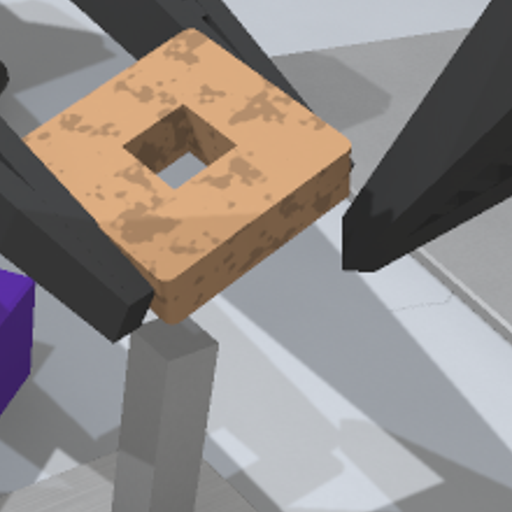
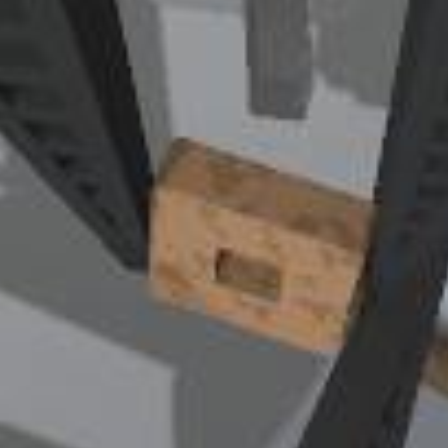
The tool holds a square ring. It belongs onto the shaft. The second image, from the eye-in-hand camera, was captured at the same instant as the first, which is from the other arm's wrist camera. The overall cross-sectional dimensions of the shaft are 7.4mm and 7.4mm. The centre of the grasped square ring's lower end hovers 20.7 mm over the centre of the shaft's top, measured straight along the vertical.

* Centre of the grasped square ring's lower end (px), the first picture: x=184, y=193
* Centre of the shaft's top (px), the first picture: x=174, y=335
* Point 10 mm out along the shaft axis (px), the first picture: x=184, y=263
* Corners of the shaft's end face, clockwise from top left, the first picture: x=130, y=327, x=181, y=310, x=219, y=343, x=168, y=361
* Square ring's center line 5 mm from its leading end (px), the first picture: x=181, y=161
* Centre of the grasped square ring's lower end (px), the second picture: x=268, y=227
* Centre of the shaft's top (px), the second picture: x=281, y=99
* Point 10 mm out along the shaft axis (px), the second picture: x=286, y=156
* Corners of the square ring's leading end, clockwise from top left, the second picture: x=174, y=132, x=382, y=203, x=349, y=310, x=168, y=248
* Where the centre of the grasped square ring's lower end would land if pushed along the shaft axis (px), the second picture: x=260, y=105
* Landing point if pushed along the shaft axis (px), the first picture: x=165, y=349
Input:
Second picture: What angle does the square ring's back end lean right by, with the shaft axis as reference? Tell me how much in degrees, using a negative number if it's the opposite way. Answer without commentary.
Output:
-21
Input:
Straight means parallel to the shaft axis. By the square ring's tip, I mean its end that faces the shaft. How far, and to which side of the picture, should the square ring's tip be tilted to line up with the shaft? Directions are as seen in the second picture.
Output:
21° to the left
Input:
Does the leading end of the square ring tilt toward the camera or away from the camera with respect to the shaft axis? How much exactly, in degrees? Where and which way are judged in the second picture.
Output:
Toward, 4°
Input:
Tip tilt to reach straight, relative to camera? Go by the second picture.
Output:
4° away from the camera.
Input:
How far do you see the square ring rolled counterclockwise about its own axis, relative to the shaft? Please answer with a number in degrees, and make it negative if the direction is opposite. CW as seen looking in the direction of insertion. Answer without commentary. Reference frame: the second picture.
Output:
4
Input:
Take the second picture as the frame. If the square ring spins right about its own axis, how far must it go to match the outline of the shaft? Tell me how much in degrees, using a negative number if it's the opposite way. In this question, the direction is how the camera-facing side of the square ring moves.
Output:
4
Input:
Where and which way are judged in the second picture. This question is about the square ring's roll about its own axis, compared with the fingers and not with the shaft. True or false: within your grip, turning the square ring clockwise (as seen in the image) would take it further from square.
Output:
True
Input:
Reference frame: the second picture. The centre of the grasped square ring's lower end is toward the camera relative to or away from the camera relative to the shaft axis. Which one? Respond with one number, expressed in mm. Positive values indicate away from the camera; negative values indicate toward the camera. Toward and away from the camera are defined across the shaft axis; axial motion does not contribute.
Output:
1.0
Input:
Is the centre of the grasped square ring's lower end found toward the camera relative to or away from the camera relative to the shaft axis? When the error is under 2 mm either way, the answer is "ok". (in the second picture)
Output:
ok
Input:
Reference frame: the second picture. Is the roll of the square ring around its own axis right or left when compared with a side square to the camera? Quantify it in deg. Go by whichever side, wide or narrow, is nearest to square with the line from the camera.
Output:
Left, 6°
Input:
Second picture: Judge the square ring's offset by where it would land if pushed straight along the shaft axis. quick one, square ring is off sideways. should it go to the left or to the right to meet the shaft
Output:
to the right
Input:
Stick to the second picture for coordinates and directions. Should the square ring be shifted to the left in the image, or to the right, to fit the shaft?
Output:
It should be shifted to the right.
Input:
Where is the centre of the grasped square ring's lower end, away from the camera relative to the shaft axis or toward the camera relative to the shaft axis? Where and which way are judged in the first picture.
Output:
Toward
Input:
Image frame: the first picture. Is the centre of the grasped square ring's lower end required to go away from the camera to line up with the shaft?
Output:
Yes
